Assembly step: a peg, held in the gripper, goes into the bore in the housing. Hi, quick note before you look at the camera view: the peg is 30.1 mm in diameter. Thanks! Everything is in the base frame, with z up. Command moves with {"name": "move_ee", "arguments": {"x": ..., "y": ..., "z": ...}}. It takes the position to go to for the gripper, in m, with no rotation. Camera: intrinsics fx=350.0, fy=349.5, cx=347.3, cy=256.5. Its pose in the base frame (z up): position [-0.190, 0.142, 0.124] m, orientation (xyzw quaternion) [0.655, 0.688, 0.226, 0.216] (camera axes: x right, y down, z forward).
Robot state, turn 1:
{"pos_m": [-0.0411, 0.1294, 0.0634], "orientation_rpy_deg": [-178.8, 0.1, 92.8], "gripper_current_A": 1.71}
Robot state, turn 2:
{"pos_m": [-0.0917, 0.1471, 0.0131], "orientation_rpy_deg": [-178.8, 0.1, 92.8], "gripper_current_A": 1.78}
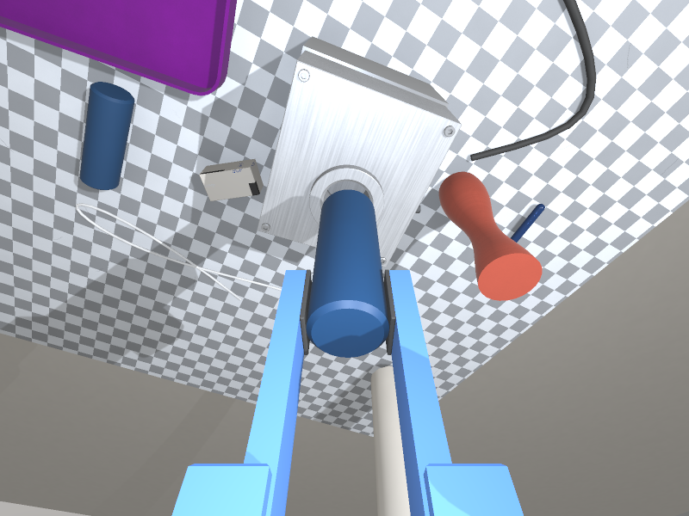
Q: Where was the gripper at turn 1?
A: [-0.0411, 0.1294, 0.0634]
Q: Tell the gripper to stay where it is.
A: {"name": "move_ee", "arguments": {"x": -0.0917, "y": 0.1471, "z": 0.0131}}
